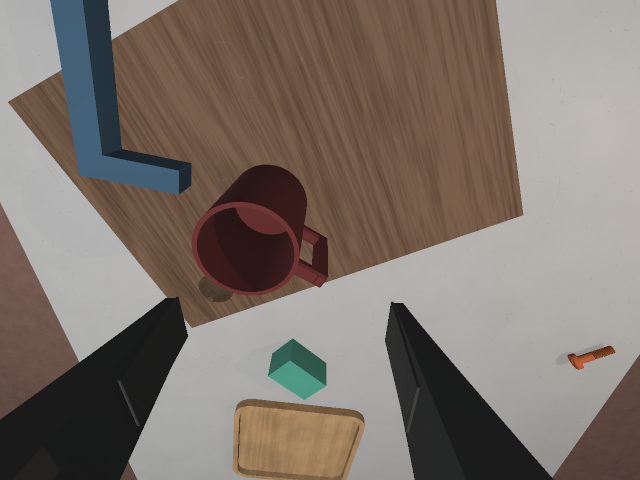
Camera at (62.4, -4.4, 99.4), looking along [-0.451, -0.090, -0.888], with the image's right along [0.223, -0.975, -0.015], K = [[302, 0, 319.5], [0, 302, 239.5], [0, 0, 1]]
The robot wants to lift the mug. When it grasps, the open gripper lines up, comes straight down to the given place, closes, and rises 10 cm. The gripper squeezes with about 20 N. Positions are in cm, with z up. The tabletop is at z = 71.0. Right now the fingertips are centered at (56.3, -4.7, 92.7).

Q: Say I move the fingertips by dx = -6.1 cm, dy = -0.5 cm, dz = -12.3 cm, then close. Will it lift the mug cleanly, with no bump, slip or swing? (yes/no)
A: yes
